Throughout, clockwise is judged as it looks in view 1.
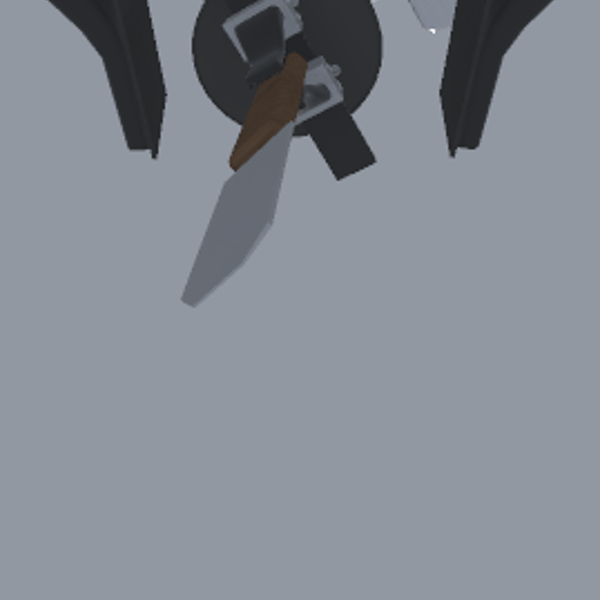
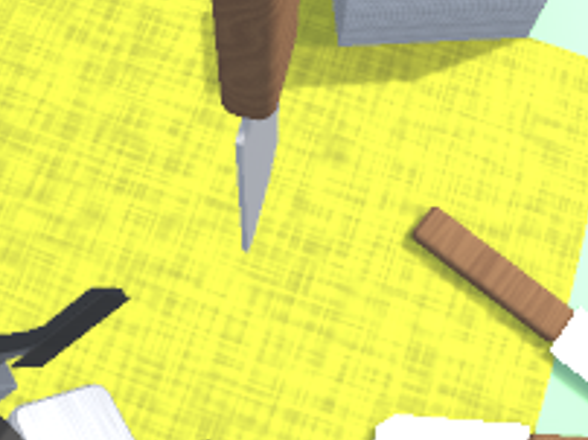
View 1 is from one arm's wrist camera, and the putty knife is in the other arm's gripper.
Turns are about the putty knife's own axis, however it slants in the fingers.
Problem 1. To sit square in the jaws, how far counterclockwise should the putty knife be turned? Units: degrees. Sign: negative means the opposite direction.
-15
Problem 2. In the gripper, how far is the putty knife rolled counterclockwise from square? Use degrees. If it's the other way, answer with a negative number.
+15
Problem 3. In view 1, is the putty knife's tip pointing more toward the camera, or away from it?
toward
